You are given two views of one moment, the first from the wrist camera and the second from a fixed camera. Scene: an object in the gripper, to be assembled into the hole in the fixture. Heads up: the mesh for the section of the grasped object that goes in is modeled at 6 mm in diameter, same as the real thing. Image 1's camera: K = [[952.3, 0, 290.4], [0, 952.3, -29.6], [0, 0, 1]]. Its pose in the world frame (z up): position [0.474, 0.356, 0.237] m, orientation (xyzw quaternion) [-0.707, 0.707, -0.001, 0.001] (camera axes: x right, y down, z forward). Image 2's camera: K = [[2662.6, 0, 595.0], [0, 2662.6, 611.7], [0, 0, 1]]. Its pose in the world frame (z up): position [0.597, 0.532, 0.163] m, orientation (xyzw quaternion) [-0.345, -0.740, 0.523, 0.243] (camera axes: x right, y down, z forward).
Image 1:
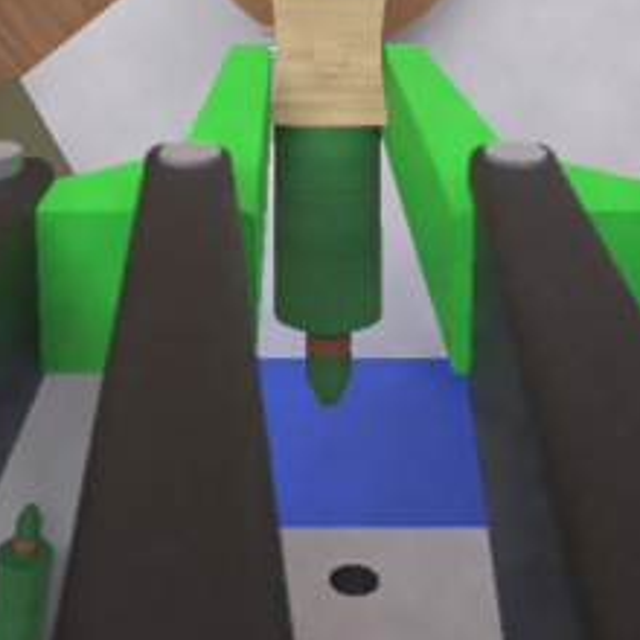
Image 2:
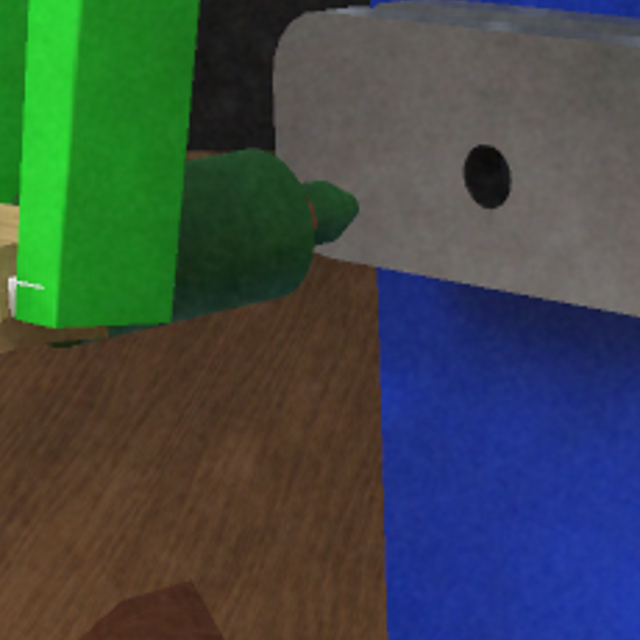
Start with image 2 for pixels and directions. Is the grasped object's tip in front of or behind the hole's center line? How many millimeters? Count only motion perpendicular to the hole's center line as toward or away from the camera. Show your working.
Image 2: tip at (349, 206), hole at (487, 176)
Image 1: tip at (328, 402), hole at (354, 580)
Let g be the gap along the axis, d the offset away from image 2's camera, and s the offset downward in image 2
s ≈ 0.1 mm
In image 2 it looks 13.5 mm out along the axis: 0.69 g + 0.73 d = 13.5
In image 1 it looks -3.3 mm across the axis (right is positive): 0.95 d - 0.32 s = -3.3
Solving: g = 23.2 mm, d = -3.4 mm
Answer: in front, 3.4 mm
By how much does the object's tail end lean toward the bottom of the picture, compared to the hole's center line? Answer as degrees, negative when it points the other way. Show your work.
Tip at (349, 206)
30 mm back along its center line: (105, 256)
If it were straight, that would be at (105, 256)
The difference has a component of 0.3 px toward the bottom of the picture
At about 11.61 px/mm, that's 0.3 / 11.61 = 0.0 mm
Its tail end leans asin(0.0 / 30) = 0° that way
Answer: 0
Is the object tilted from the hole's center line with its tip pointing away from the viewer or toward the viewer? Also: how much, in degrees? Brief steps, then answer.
If it were straight, the object would be seen about 46° from end-on
It's seen about 46° from end-on
Its tail end leans 46 - 46 = 0°
Answer: 0°
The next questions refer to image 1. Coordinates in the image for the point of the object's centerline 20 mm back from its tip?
(327, 246)
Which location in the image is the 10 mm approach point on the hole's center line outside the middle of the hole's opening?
(354, 502)
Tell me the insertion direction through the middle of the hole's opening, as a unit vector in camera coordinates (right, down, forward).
[0.00, 1.00, 0.00]
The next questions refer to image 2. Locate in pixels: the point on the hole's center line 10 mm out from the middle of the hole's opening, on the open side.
(419, 190)
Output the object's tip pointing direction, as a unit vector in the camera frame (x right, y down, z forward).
[0.64, -0.26, 0.72]
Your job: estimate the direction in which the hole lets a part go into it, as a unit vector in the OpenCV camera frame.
[0.64, -0.26, 0.72]
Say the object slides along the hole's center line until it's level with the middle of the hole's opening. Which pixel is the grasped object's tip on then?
(511, 172)
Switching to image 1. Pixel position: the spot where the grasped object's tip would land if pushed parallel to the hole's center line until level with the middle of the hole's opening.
(328, 584)
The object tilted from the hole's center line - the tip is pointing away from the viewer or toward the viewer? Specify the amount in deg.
0°
